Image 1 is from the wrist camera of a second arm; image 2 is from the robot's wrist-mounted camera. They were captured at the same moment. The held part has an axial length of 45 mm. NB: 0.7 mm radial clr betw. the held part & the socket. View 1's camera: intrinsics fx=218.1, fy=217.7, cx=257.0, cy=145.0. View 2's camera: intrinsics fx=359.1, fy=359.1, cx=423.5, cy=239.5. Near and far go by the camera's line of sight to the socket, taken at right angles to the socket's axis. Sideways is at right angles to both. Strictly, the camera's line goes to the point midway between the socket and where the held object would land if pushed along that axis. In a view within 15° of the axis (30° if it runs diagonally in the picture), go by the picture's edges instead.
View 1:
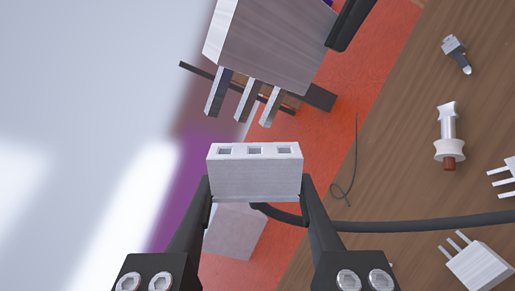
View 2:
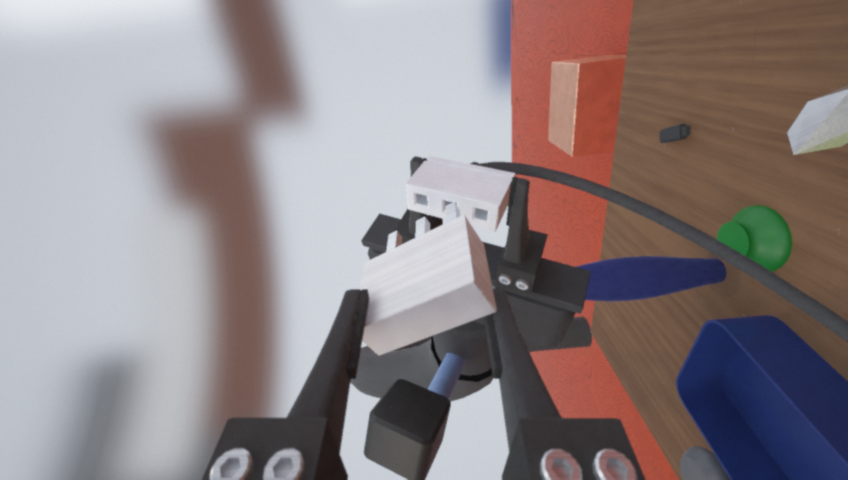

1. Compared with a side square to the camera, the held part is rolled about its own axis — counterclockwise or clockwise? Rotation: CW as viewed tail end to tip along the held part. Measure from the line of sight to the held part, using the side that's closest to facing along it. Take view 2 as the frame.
counterclockwise

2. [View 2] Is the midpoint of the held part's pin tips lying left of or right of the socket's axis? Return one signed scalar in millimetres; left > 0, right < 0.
5

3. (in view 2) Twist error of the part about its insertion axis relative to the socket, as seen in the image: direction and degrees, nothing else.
counterclockwise 31°

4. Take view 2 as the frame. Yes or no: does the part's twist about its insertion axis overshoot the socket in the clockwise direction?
No

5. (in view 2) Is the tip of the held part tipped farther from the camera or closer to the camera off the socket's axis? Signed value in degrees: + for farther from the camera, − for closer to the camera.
16

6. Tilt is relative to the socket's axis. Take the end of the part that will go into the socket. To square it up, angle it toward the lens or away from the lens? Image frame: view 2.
Toward the lens

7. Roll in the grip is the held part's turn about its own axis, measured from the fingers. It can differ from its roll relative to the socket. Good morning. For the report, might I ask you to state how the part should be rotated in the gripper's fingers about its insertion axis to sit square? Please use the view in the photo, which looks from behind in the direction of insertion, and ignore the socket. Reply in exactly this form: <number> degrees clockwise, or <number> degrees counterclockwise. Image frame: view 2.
31 degrees clockwise

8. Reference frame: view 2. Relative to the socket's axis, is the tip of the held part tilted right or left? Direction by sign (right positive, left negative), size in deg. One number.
-19

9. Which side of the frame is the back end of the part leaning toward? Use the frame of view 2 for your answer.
Right

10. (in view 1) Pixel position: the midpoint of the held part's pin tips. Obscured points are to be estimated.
[239, 120]

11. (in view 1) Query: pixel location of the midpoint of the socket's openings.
[254, 149]

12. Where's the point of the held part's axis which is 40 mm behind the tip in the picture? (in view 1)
[287, 5]

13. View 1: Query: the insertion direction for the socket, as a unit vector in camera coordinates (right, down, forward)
[0.01, 0.87, 0.49]

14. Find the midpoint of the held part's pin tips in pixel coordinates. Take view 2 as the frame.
[423, 222]

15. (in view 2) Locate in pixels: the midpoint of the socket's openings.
[450, 208]

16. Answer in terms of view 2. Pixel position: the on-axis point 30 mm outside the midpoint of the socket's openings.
[415, 261]

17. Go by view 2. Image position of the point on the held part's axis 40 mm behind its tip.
[421, 307]

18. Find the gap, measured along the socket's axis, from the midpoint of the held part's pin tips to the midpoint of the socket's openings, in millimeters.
12 mm

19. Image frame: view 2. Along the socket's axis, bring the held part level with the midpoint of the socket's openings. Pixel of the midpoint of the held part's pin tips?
[436, 202]

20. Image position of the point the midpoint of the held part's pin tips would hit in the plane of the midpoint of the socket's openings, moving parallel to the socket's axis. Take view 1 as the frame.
[241, 148]

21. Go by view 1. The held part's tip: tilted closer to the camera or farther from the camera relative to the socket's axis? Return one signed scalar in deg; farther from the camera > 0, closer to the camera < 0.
-4
